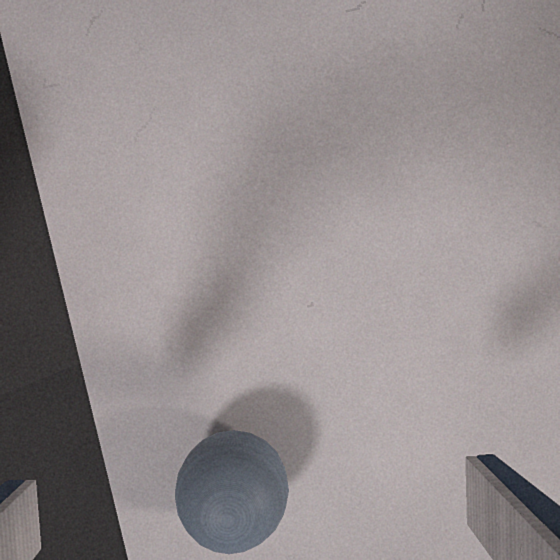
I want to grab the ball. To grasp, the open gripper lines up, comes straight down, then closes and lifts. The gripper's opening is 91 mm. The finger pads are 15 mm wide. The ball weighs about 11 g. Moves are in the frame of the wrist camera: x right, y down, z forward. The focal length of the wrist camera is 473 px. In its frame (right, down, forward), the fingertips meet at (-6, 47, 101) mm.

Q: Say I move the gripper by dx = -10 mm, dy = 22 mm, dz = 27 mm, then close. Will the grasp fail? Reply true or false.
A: true
